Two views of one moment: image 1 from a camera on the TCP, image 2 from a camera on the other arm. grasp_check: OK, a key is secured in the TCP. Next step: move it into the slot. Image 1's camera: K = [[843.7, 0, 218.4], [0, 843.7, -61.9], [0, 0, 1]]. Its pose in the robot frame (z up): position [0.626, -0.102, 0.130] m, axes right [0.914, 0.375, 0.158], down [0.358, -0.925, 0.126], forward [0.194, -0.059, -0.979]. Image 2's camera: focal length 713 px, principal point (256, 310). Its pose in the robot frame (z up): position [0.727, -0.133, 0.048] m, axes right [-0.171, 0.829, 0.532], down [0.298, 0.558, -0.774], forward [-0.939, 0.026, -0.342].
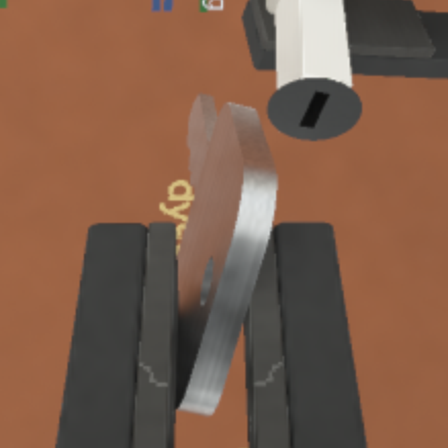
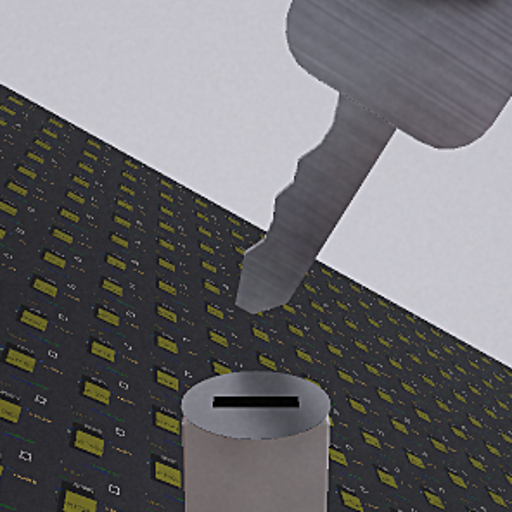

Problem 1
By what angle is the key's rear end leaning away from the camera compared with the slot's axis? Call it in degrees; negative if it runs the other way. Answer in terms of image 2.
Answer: 0

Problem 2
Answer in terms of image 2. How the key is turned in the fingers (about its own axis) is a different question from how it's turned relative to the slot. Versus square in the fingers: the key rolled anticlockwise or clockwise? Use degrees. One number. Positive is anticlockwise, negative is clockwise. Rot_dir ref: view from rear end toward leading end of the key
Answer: -16

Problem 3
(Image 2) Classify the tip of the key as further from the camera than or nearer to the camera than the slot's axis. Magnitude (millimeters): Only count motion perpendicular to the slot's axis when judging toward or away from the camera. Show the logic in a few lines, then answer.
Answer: Image 2: leading end at (244, 306), slot at (256, 402)
Image 1: leading end at (197, 112), slot at (314, 109)
Let g be the gap along the axis, d the offset away from image 2's camera, and s the offset to the right in image 2
s ≈ -1.1 mm
In image 2 it looks 10.4 mm out along the axis: 0.89 g + 0.45 d = 10.4
In image 1 it looks -15.7 mm across the axis (right is positive): -0.94 d + 0.34 s = -15.7
Solving: g = 3.4 mm, d = 16.3 mm
Answer: Further, 16.3 mm

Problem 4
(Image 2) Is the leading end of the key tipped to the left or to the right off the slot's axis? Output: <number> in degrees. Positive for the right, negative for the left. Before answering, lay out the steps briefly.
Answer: Leading end at (244, 306)
30 mm back along its center line: (397, 55)
If it were straight, that would be at (242, 10)
The difference has a component of 156.3 px to the right
At about 10.37 px/mm, that's 156.3 / 10.37 = 15.1 mm
Its rear end leans asin(15.1 / 30) = 30° that way, so its leading end points to the left
Answer: -30

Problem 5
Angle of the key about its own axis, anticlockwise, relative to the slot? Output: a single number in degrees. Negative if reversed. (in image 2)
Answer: -2
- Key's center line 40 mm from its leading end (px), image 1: (220, 269)
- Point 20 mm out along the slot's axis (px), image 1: (322, 237)
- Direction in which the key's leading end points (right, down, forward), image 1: [-0.08, -0.15, 0.99]
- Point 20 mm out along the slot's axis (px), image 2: (256, 177)
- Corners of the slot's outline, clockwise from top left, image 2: (213, 396), (298, 396), (299, 407), (212, 407)
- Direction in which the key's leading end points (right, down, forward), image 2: [-0.50, 0.82, 0.28]
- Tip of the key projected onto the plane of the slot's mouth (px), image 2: (244, 335)
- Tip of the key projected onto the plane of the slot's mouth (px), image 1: (199, 93)

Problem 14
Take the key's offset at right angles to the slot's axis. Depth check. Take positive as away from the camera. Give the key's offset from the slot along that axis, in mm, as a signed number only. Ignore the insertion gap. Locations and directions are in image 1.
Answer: -3.1

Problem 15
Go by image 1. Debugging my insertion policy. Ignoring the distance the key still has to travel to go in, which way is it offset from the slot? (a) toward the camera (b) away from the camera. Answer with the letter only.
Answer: a
